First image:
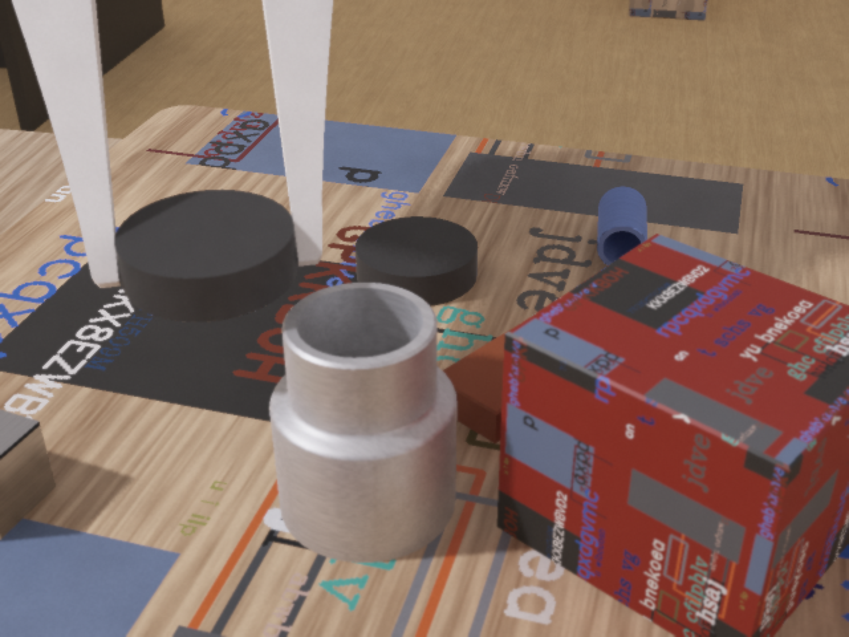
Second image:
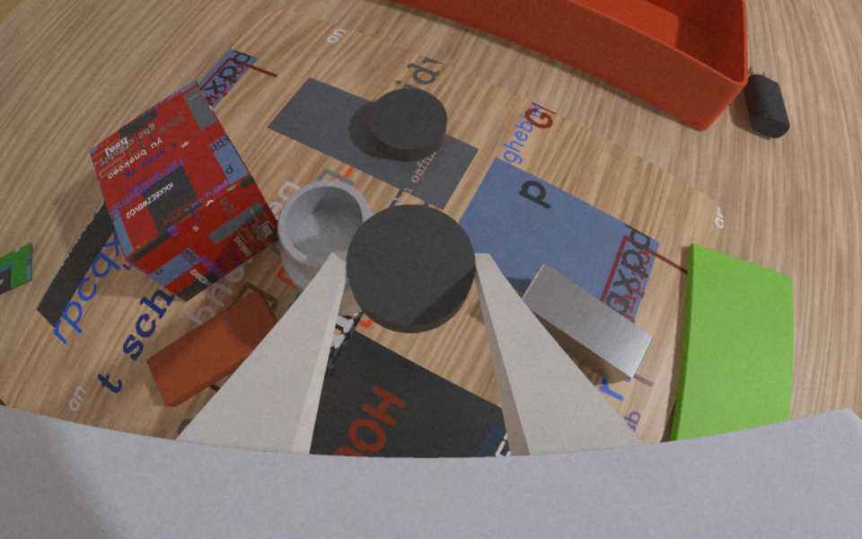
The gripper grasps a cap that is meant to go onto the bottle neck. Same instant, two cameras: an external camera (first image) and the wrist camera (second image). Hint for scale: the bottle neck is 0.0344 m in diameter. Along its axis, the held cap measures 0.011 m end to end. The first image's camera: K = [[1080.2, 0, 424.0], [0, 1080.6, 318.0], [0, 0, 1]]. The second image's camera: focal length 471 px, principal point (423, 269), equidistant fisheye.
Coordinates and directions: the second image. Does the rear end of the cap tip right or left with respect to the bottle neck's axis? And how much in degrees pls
1° right

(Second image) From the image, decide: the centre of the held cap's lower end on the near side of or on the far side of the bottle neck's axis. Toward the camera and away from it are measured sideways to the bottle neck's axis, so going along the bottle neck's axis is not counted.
near side

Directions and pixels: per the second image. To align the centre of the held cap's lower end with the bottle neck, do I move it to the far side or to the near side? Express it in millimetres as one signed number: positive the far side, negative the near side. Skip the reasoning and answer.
28.1
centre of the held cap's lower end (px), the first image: (211, 273)
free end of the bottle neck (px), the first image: (359, 321)
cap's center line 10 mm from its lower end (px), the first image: (205, 236)
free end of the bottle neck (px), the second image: (323, 220)
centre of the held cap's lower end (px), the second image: (410, 274)
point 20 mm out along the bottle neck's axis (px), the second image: (313, 193)
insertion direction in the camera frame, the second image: [-0.03, 0.33, 0.94]
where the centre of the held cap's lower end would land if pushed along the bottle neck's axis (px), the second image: (410, 278)
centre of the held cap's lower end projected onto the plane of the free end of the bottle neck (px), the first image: (213, 288)

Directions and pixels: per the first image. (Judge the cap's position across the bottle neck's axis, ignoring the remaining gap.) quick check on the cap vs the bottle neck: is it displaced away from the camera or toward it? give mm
away from the camera, 19.6 mm
